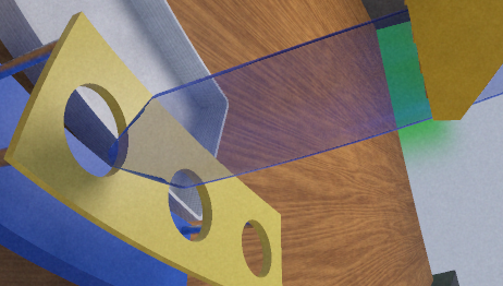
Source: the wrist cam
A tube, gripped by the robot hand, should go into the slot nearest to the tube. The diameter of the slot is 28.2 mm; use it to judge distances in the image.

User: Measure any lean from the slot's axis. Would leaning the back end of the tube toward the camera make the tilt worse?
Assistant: No
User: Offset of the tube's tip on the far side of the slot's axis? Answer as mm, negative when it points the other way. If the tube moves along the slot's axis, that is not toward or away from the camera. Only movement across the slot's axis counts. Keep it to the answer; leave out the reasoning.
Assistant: 5
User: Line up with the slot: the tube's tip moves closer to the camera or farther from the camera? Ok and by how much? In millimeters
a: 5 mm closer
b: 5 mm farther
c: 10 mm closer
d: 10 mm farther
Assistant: a
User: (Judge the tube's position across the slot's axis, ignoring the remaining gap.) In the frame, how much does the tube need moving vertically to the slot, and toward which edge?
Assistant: 9 mm, toward the top edge
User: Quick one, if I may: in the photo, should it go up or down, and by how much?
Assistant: Up, 9 mm
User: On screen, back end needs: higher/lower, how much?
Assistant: Lower, 3.7°
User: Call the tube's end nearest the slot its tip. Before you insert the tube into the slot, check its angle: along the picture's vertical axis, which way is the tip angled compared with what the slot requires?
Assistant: Down
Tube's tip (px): [115, 157]
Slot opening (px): [98, 129]
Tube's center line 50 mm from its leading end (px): [248, 118]
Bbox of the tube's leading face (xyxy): [108, 146, 123, 168]
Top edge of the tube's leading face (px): [112, 146]
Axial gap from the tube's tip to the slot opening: 0 mm
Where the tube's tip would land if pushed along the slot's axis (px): [114, 157]
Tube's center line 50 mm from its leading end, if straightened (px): [249, 130]
